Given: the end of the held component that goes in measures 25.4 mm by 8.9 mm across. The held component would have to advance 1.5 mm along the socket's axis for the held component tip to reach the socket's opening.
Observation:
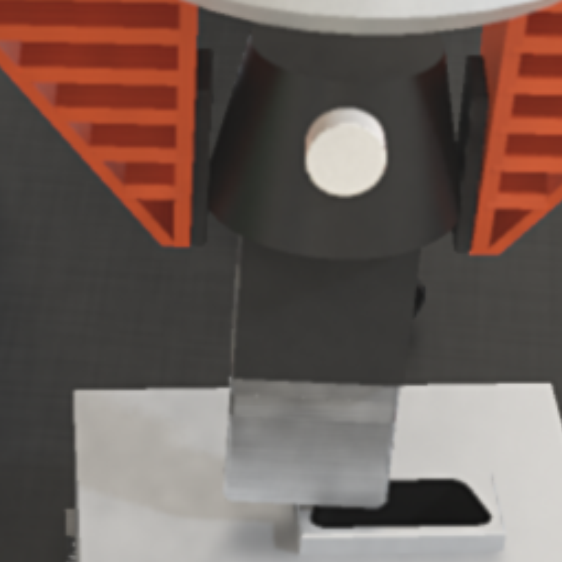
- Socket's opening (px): (398,503)
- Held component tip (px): (303,488)
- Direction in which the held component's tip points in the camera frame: [-0.02, 0.78, 0.62]
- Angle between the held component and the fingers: 5°
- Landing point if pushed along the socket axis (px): (302,496)

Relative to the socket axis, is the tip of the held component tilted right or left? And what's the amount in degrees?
Left, 1°

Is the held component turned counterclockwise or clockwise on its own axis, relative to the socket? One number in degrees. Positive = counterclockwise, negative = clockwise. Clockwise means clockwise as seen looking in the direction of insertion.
-4

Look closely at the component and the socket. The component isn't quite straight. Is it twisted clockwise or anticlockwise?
clockwise

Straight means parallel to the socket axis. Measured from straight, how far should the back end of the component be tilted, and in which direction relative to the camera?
5°, toward the camera
